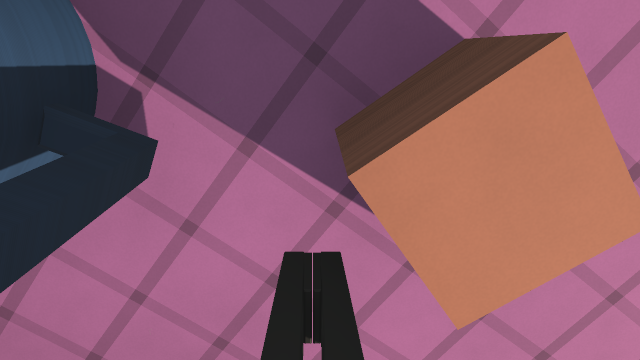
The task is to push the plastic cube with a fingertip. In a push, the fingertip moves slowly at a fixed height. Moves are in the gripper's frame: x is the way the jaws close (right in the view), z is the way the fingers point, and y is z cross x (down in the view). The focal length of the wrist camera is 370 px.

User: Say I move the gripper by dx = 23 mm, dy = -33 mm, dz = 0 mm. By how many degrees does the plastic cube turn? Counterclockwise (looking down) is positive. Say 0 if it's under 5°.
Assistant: -27

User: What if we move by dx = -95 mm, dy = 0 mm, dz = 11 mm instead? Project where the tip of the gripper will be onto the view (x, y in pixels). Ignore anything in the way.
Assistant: (8, 256)

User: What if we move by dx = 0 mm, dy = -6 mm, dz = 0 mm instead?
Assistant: (312, 258)

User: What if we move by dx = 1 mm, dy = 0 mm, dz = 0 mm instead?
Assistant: (315, 276)

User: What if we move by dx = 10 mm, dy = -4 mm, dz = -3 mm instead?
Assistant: (348, 269)
